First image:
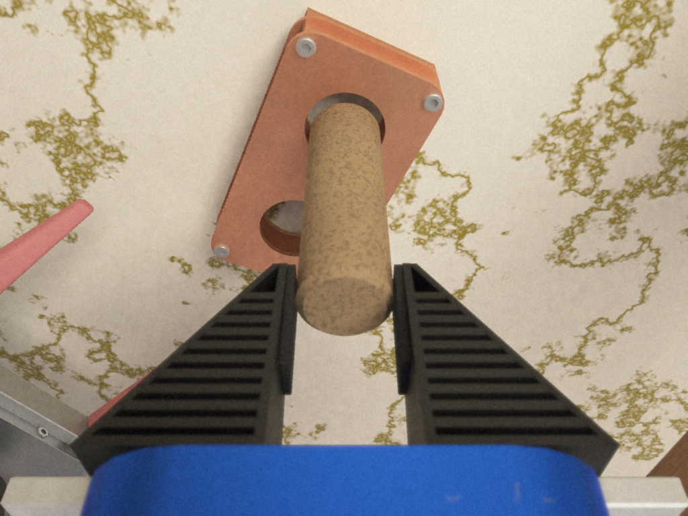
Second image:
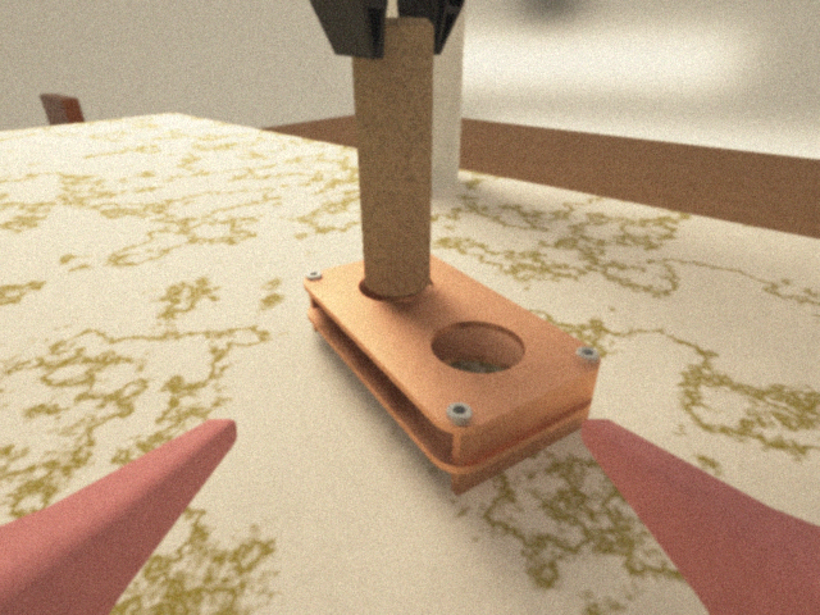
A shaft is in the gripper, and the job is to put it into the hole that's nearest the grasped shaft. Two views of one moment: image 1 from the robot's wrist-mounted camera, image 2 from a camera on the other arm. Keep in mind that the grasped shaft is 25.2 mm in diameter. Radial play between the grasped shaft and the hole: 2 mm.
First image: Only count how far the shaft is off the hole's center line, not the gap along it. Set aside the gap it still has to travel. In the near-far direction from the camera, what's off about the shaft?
It's too far from the camera.
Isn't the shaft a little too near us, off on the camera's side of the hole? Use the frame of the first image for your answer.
No
